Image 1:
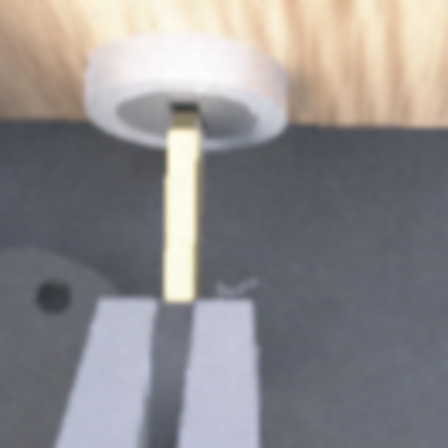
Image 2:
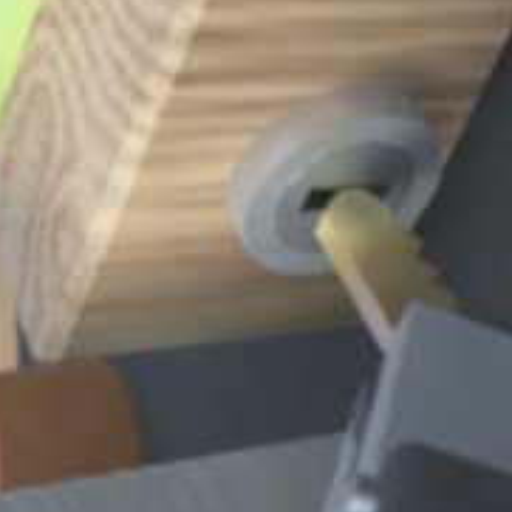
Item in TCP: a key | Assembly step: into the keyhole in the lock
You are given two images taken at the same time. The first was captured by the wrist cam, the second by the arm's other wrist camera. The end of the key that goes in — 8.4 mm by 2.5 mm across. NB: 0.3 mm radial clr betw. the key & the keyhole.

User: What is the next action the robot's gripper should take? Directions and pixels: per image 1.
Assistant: It's lined up and straight, so push it straight in.

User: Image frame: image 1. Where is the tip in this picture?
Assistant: [187, 117]

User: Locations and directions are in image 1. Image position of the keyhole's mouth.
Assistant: [187, 116]

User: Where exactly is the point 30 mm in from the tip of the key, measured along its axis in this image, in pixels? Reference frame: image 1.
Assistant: [181, 410]

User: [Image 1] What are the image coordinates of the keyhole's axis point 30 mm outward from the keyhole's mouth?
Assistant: [181, 408]

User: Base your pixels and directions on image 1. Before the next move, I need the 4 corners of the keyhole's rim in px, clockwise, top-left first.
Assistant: [166, 99], [198, 100], [206, 132], [177, 131]

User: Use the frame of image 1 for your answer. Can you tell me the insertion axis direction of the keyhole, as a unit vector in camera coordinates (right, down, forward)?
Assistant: [0.00, -0.99, 0.12]

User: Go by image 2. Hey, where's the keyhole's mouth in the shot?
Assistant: [346, 197]

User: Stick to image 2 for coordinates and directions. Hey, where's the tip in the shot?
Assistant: [346, 198]

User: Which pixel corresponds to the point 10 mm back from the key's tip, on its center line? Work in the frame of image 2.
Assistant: [390, 271]

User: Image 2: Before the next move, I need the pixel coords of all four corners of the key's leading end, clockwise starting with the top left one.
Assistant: [339, 189], [362, 188], [353, 207], [330, 208]

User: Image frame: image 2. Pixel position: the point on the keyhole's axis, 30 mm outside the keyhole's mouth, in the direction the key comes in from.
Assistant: [489, 435]

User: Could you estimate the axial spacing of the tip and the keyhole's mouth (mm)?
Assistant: 0.2 mm

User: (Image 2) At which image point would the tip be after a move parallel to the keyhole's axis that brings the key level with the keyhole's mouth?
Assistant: [345, 197]

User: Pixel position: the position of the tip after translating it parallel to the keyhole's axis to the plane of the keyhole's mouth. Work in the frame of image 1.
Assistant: [187, 116]
